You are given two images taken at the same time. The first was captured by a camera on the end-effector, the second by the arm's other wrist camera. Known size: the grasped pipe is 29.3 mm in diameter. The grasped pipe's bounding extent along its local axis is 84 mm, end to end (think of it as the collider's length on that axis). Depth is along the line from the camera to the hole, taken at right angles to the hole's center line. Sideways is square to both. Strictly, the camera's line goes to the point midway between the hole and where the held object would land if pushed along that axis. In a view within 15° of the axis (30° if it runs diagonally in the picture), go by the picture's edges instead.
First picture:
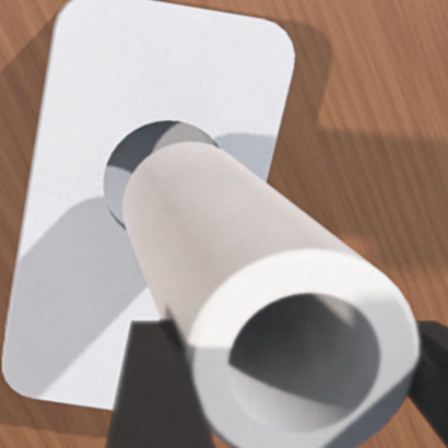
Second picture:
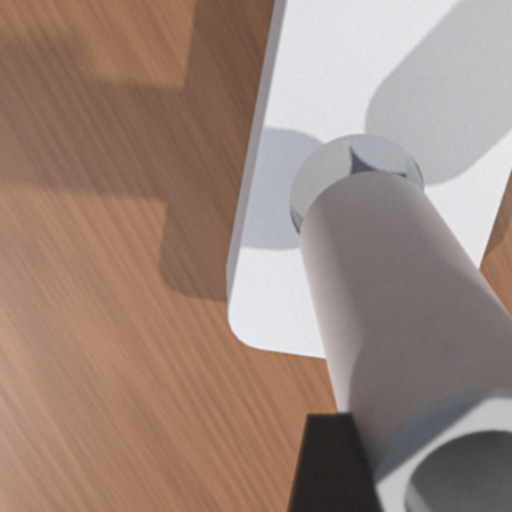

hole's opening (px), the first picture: (165, 182)
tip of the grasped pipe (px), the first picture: (187, 206)
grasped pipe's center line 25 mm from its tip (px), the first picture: (209, 236)
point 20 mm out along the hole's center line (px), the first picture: (178, 201)
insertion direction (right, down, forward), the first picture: [0.00, -0.27, 0.96]
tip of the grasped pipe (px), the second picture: (368, 238)
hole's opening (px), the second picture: (356, 200)
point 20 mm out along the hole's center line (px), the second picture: (370, 230)
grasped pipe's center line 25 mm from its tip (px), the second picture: (391, 288)
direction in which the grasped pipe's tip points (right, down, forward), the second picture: [0.00, -0.46, 0.89]
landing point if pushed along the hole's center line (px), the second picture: (351, 200)
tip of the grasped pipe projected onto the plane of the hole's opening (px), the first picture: (170, 182)

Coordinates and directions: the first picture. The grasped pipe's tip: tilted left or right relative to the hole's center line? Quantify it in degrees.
0.1° right

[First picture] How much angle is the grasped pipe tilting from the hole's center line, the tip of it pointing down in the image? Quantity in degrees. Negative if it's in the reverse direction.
0.4
